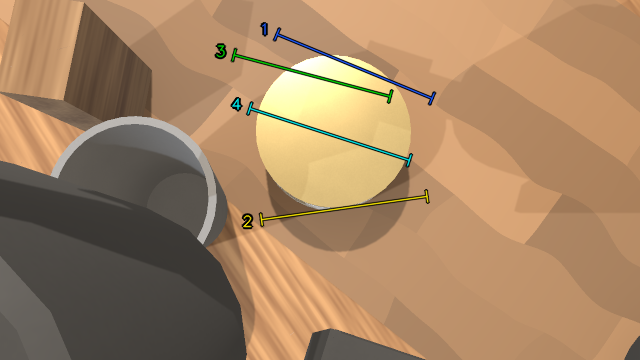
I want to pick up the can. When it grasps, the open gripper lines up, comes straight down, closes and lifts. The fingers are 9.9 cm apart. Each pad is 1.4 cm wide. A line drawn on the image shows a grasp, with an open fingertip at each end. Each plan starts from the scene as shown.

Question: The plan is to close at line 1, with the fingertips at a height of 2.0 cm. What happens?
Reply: It slips out as the fingers close.

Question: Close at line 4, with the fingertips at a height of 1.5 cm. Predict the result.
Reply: It's held firmly, and lifts cleanly.
